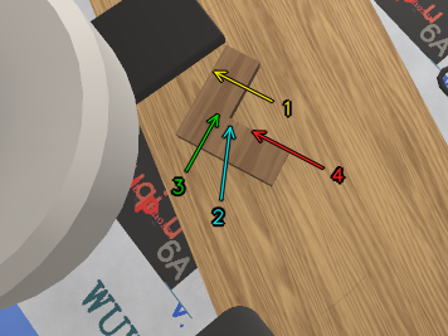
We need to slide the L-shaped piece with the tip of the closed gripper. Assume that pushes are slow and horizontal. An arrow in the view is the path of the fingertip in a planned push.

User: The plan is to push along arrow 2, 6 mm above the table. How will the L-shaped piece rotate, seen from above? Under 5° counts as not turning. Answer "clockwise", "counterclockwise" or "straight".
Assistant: straight
